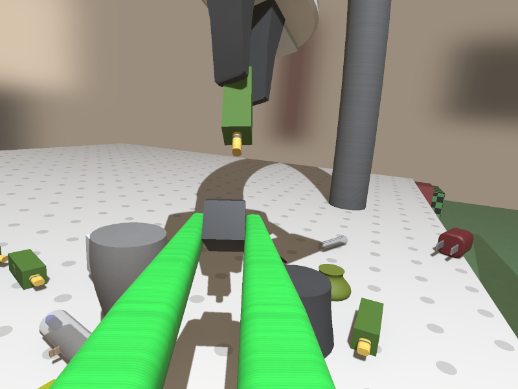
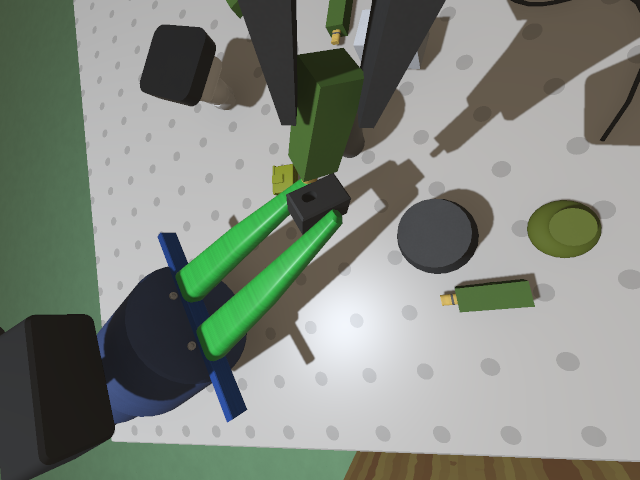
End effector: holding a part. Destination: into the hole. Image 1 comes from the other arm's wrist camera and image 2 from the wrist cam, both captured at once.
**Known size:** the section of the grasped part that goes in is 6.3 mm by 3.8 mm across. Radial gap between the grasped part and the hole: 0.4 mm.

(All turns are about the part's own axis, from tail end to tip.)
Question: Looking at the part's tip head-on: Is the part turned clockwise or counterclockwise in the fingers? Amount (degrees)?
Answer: clockwise, 27°
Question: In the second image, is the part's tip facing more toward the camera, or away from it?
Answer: away
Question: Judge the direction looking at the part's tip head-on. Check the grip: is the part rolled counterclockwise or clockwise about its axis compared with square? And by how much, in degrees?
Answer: clockwise, 27°
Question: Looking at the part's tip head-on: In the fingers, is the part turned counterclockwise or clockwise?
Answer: clockwise
